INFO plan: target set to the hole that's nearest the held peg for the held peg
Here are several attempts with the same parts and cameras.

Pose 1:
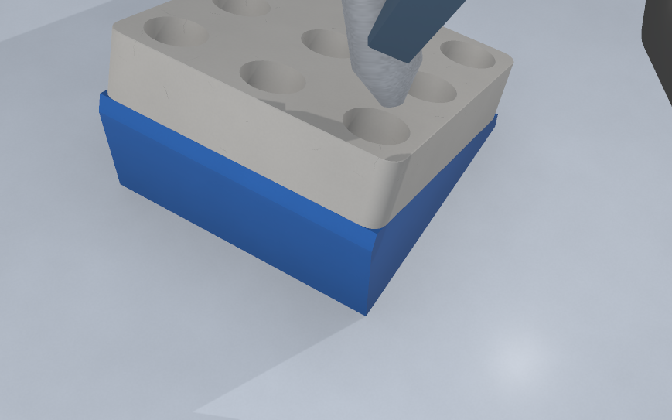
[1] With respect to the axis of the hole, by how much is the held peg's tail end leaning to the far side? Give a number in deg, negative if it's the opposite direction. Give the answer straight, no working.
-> 3
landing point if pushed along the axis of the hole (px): (384, 130)

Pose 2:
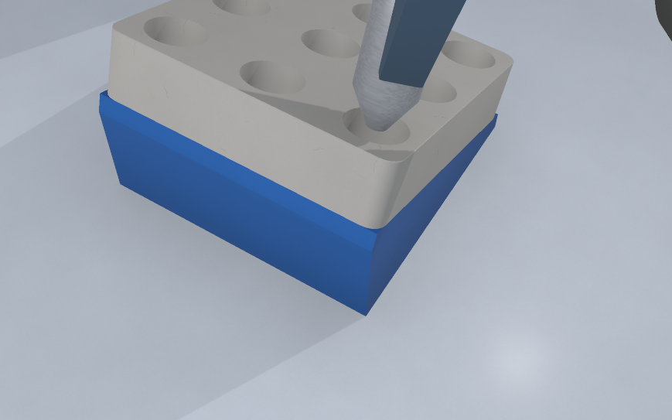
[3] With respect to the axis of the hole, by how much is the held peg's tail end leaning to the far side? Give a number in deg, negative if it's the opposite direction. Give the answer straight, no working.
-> 0
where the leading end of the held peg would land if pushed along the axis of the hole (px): (376, 125)

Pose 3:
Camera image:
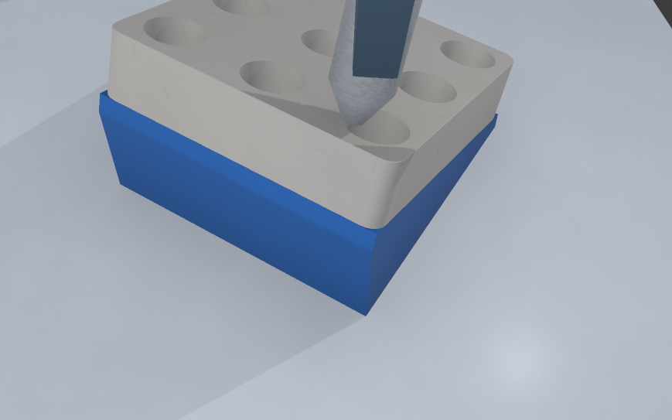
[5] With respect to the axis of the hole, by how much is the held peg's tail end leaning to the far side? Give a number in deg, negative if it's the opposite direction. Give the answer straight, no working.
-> 0
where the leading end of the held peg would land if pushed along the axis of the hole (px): (353, 121)
